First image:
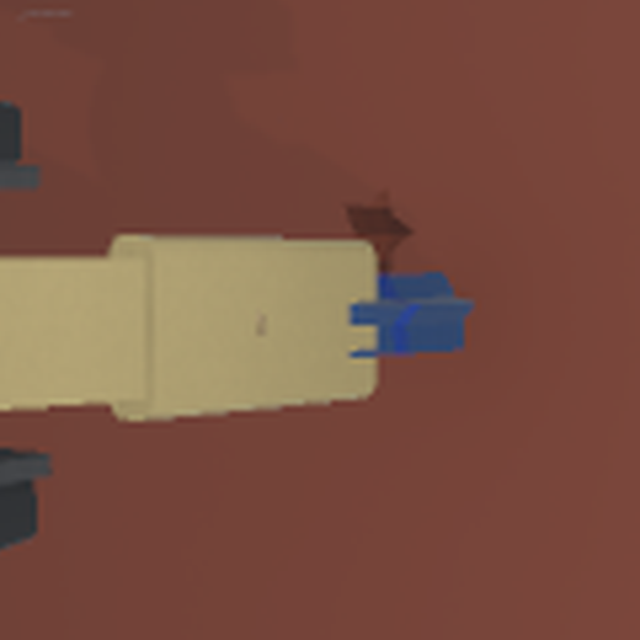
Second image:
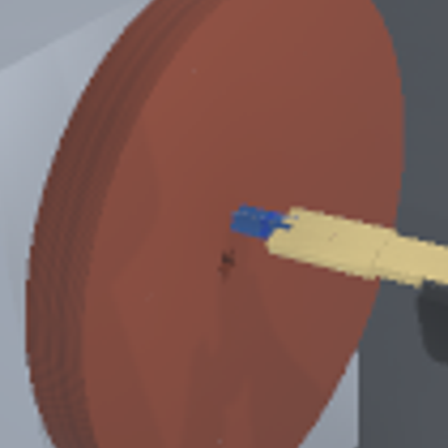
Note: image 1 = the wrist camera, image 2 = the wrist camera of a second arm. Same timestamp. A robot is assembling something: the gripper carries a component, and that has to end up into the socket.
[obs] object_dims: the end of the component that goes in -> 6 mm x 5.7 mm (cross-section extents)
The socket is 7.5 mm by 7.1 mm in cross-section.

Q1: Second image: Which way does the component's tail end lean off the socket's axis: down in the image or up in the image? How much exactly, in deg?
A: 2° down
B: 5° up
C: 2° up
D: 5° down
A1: C
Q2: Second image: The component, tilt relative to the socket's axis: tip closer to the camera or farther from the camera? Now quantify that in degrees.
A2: 3° farther
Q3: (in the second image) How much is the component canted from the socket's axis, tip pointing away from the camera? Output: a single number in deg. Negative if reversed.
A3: 3
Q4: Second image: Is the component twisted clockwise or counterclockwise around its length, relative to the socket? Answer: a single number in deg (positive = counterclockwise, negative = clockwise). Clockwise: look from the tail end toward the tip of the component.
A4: 16
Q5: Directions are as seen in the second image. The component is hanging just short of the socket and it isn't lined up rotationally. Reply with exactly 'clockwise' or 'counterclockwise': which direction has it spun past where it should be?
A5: counterclockwise
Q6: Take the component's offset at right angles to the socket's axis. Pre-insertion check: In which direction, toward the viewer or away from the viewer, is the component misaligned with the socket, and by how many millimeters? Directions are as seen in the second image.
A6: Toward the viewer, 2.2 mm
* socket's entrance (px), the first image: (375, 233)
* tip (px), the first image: (445, 315)
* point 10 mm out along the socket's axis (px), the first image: (288, 232)
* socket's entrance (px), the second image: (227, 263)
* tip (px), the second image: (237, 219)
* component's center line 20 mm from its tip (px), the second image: (319, 238)
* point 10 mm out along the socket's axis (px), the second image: (267, 276)
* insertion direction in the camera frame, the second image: [-0.90, -0.30, 0.32]
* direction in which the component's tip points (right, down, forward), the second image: [-0.90, -0.26, 0.36]
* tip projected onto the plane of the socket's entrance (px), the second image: (235, 218)
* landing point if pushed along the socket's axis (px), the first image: (450, 314)
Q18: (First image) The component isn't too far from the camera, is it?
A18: No, it isn't.
